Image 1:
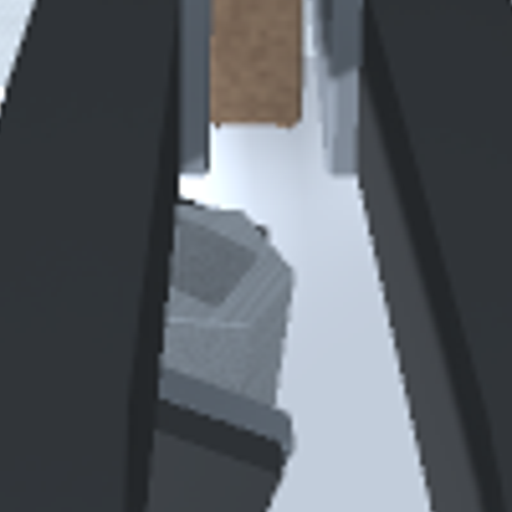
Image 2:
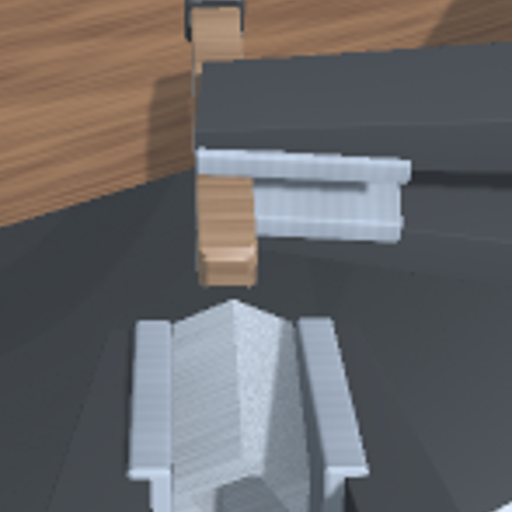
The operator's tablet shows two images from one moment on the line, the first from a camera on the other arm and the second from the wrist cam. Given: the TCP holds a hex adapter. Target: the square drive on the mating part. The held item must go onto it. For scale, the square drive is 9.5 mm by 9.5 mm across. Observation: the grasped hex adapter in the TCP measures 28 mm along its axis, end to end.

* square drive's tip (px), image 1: [252, 106]
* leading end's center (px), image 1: [198, 260]
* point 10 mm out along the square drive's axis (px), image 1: [250, 193]
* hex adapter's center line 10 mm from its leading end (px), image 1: [186, 341]
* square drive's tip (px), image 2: [227, 273]
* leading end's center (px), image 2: [231, 346]
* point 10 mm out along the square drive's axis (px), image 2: [230, 323]
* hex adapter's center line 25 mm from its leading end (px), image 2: [239, 487]
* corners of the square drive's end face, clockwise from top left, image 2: [203, 258], [252, 257], [251, 288], [203, 289]
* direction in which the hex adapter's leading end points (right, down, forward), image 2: [0.00, -0.61, 0.79]
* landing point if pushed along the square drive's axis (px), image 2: [226, 252]
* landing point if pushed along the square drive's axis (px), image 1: [198, 105]
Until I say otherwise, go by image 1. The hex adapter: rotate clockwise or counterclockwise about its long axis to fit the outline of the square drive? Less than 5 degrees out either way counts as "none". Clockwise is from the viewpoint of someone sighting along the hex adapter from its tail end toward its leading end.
clockwise
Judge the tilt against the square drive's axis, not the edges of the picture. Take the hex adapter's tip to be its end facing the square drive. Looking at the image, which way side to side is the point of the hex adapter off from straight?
Right
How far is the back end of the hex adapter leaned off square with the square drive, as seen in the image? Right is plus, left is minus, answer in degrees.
-6.3°
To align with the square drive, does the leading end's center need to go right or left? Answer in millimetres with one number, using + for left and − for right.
-5.3
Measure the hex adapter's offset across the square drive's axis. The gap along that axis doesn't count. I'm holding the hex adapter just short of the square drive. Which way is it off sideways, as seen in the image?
Left.
